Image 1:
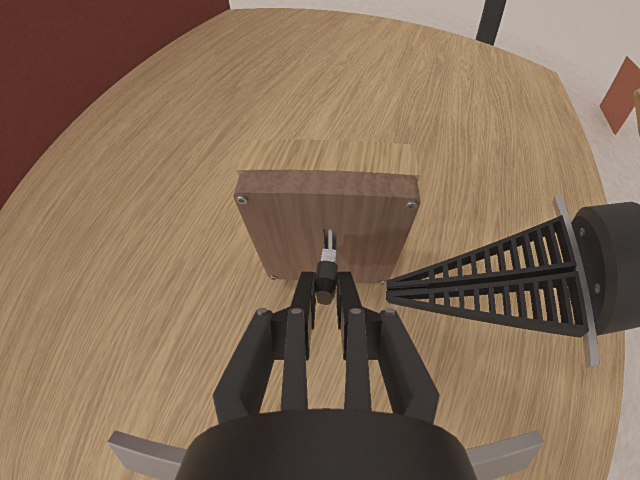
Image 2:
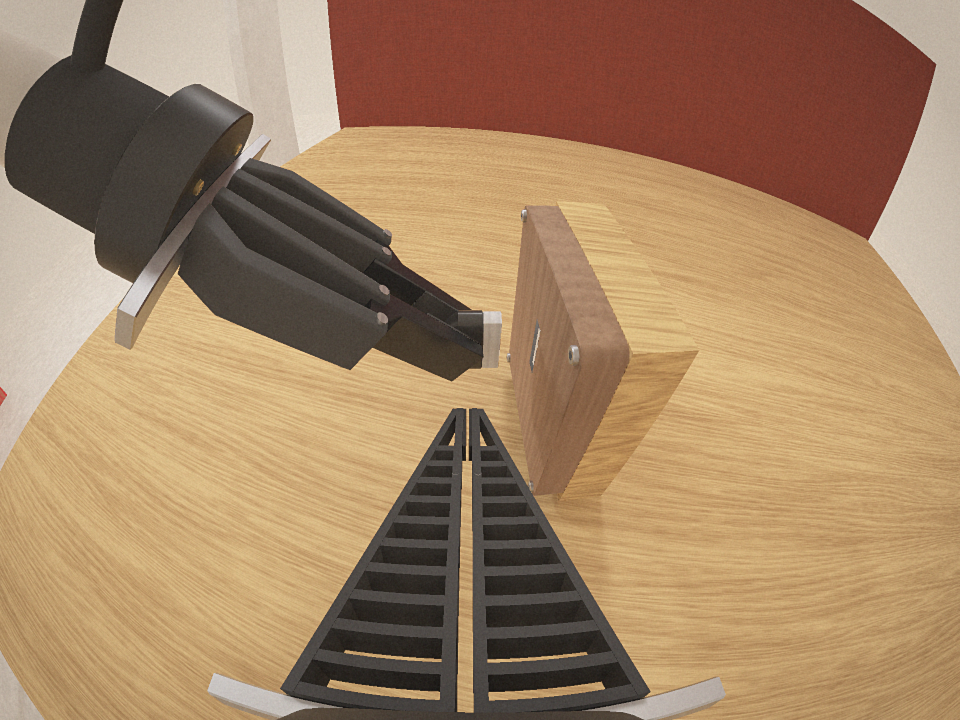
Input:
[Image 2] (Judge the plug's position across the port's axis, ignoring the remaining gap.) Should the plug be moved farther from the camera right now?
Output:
Yes
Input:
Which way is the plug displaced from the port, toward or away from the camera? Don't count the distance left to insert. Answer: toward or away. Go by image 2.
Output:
toward
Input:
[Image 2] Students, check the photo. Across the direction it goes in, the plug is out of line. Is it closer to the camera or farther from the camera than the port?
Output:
Closer
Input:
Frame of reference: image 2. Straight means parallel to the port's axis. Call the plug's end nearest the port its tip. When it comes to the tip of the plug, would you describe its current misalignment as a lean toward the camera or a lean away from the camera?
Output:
Toward
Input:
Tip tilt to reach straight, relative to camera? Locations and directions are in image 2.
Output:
3° away from the camera.
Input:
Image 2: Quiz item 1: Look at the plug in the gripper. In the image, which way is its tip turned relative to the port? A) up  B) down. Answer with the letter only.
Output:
B
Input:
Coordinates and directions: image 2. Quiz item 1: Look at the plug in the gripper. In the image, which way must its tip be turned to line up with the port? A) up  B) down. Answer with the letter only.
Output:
A
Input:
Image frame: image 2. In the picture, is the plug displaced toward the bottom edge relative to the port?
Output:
No
